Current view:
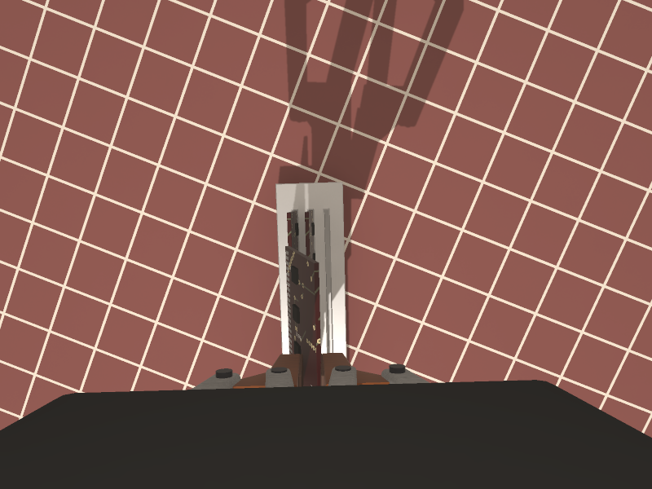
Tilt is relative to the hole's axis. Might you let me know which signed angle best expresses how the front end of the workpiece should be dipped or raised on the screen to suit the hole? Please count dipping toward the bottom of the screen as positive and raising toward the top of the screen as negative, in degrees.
+3.9°
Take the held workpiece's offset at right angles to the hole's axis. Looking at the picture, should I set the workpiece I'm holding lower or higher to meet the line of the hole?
higher
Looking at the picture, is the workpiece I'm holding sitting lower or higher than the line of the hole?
lower
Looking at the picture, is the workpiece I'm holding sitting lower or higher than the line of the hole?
lower
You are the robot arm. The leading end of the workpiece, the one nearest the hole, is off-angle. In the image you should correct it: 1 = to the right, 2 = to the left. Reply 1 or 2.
1
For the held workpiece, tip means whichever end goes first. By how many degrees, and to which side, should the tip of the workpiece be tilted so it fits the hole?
23.0° to the right
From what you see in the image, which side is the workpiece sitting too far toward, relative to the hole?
The left
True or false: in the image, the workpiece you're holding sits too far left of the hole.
True
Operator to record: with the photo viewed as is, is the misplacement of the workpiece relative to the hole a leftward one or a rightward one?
Leftward
